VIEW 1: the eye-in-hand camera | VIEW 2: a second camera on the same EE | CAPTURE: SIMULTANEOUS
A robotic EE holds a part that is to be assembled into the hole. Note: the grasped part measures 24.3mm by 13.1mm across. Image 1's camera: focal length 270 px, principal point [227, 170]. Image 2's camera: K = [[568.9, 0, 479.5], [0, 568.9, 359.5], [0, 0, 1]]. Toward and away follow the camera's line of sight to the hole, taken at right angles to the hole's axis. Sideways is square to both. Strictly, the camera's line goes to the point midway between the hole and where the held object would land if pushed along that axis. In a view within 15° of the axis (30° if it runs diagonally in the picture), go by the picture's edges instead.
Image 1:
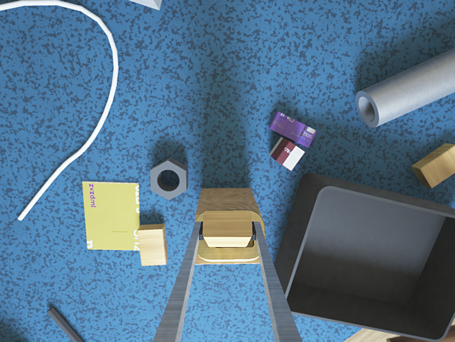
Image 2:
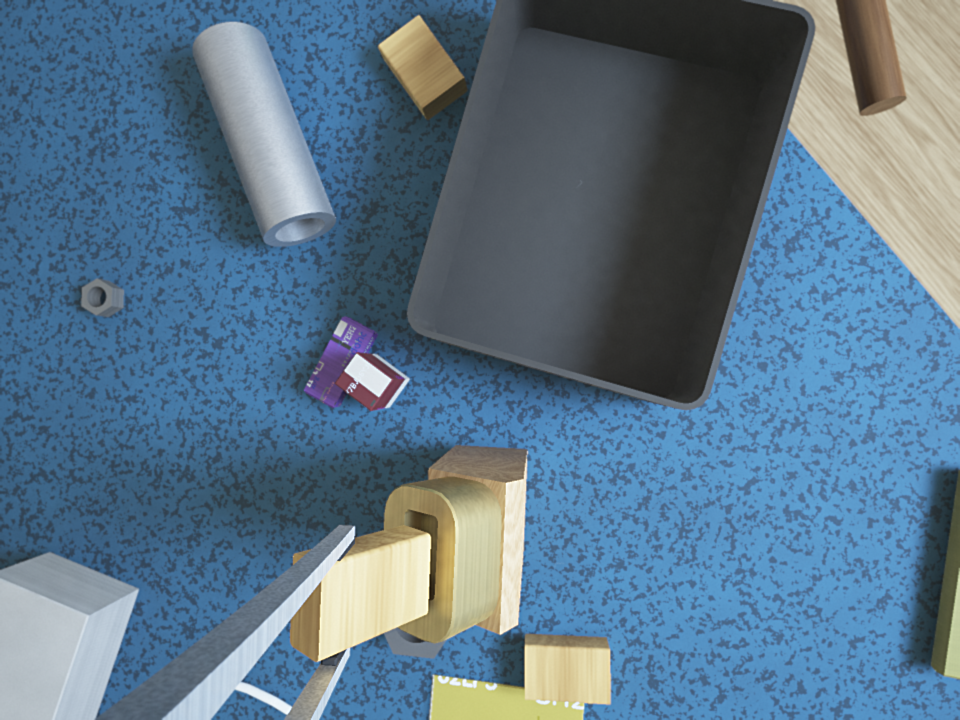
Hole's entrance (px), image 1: [233, 236]
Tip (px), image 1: [227, 235]
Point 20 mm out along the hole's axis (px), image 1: [235, 231]
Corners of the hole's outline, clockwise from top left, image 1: [213, 224], [253, 224], [254, 247], [213, 247]
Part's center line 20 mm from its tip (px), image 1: [227, 230]
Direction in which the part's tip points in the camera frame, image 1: [0.00, 0.38, 0.92]
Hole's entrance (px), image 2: [419, 554]
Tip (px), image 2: [414, 568]
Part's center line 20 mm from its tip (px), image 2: [360, 587]
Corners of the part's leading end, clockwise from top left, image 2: [401, 524], [430, 533], [427, 616], [398, 602]
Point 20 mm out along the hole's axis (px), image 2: [369, 570]
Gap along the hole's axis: 2.1 mm
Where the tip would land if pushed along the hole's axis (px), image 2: [418, 567]
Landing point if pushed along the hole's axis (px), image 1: [227, 236]
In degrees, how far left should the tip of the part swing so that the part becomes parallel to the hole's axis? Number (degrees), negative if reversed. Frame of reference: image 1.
1
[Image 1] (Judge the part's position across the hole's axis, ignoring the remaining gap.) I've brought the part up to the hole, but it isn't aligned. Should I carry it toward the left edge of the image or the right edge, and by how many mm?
The right edge, 4.0 mm
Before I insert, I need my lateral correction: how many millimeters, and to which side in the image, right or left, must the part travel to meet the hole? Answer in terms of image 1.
4.0 mm, right
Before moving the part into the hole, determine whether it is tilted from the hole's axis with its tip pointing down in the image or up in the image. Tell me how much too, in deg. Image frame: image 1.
2 degrees down
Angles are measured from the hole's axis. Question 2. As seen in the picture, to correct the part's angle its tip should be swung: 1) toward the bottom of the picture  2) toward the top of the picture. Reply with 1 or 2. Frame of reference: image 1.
2
